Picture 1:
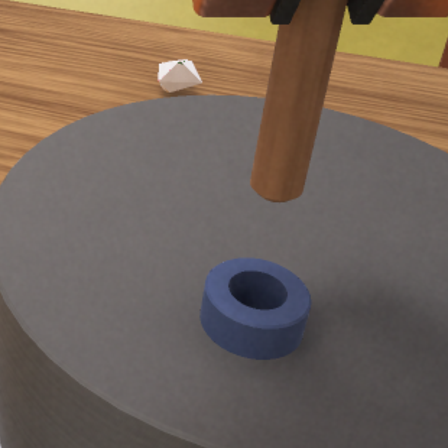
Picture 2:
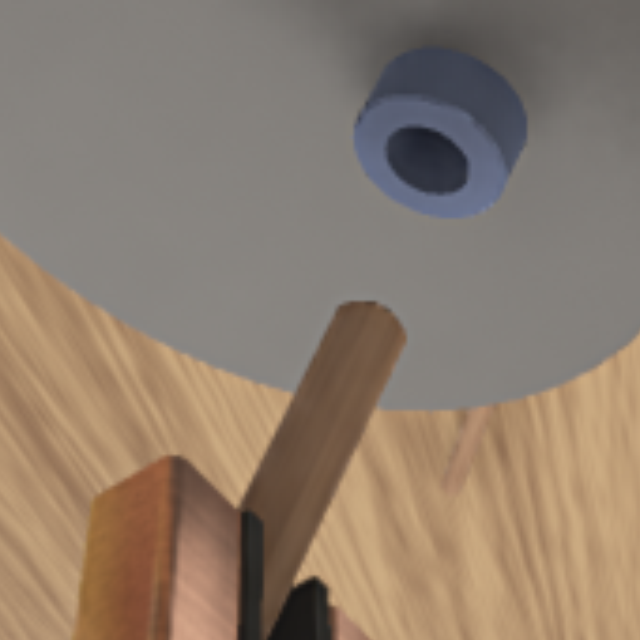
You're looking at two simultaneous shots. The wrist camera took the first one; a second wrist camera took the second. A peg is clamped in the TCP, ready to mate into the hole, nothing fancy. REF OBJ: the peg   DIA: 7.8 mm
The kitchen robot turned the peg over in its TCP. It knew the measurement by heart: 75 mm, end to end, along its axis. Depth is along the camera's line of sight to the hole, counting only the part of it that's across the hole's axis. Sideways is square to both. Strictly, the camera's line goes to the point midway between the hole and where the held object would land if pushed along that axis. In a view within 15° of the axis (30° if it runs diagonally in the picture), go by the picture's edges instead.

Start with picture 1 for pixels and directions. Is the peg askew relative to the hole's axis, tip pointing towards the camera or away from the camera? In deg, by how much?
0°
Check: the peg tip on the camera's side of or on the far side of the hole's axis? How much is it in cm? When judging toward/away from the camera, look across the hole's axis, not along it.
Camera's side, 0.25 cm
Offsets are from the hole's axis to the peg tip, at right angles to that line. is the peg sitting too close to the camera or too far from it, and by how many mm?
too close to the camera, 2.5 mm
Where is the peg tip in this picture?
(274, 192)
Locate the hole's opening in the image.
(257, 289)
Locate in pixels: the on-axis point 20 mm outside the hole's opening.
(278, 193)
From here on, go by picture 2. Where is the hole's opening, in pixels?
(426, 161)
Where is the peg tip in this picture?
(375, 317)
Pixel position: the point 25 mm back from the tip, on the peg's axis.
(277, 518)
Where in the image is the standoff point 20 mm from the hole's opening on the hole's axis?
(357, 299)
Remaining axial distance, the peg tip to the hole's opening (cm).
2.16 cm
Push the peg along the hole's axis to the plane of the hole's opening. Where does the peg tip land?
(449, 166)
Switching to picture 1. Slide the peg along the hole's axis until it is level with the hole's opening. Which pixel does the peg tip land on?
(252, 298)
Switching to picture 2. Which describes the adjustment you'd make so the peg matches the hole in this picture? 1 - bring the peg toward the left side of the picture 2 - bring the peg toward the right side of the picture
1
